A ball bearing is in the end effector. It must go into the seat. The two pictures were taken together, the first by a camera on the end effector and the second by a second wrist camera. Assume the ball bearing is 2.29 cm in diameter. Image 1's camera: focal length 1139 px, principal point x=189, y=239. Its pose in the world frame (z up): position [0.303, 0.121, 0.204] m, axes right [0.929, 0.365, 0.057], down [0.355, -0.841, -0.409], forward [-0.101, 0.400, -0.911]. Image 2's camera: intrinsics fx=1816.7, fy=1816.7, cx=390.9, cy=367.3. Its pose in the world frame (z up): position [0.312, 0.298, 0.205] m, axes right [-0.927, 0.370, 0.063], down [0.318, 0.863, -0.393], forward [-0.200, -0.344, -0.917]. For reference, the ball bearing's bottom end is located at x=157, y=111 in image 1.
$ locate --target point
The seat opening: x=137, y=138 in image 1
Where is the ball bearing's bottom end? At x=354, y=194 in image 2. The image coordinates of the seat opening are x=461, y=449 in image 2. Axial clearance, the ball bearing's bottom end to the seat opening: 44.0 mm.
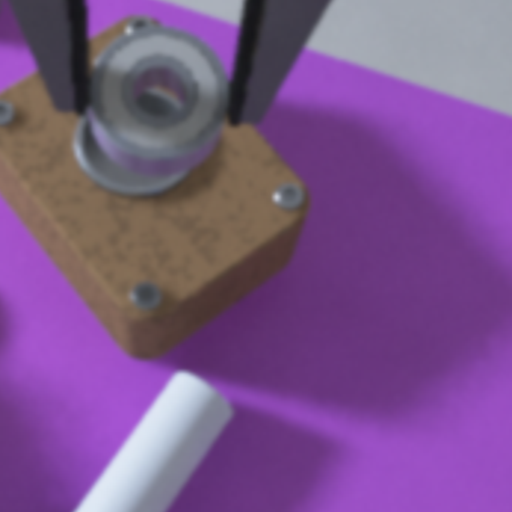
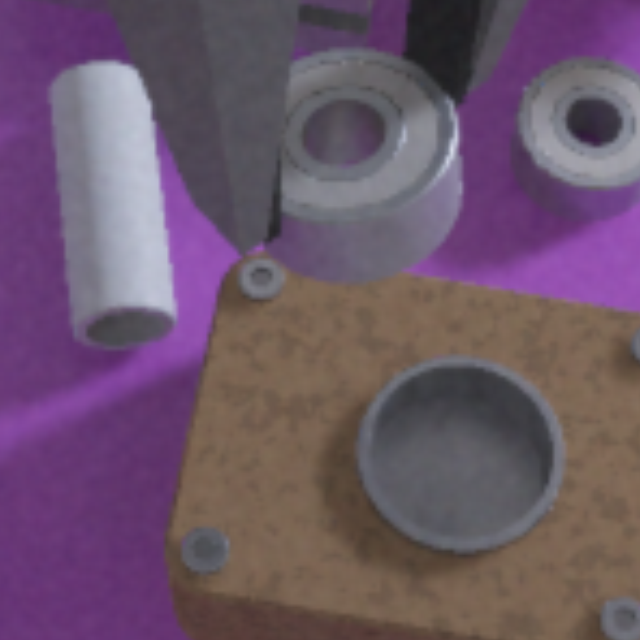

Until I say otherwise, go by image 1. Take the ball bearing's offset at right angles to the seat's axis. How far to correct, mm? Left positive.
3.6 mm
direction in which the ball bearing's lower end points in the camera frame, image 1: [-0.06, 0.21, 0.98]
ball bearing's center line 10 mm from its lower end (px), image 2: x=344, y=134
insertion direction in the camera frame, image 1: [-0.06, 0.41, 0.91]
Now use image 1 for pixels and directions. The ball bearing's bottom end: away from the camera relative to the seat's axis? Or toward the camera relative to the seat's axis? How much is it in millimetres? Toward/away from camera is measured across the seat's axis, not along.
toward, 19.3 mm
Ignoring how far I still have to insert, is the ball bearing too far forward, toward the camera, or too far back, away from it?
It's too far forward.
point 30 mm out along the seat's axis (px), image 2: x=488, y=354
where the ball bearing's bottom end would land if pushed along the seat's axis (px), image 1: x=150, y=221
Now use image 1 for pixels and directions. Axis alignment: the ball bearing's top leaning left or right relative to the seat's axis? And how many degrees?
right, 1°
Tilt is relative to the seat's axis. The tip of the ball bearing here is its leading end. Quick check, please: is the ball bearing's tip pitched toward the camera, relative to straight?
No
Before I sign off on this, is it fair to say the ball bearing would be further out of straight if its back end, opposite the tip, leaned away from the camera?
No
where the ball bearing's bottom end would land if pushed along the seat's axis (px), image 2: x=339, y=359
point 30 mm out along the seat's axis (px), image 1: x=139, y=59
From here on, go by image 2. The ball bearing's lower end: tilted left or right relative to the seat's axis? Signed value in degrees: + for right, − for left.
10
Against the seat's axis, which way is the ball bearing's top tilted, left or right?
left
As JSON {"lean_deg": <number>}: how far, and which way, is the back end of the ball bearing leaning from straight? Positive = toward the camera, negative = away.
{"lean_deg": -7}
